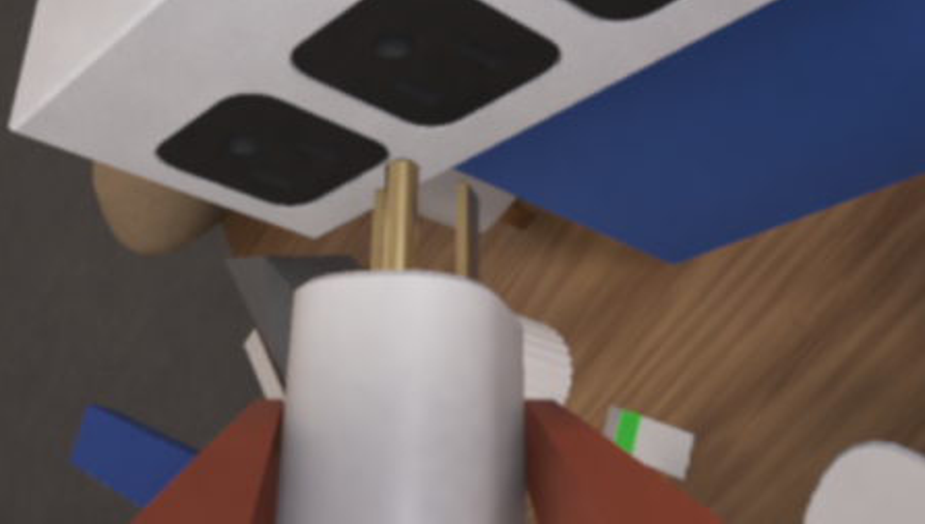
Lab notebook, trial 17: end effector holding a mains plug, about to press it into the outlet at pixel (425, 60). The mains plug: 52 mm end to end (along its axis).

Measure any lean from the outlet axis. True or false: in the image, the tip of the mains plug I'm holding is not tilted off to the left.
True

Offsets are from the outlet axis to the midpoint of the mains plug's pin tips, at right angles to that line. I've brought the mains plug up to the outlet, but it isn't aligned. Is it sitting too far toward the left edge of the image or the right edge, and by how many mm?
The left edge, 1.9 mm

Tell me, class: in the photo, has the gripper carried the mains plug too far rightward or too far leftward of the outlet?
It has carried it too far leftward.

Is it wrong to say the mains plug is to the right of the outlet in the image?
Yes

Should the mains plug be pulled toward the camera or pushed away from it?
pulled

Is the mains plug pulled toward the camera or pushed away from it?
pushed

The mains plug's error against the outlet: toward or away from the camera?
Away

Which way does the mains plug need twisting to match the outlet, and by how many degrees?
Counterclockwise, 29°

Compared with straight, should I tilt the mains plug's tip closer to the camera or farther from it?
Farther from the camera.
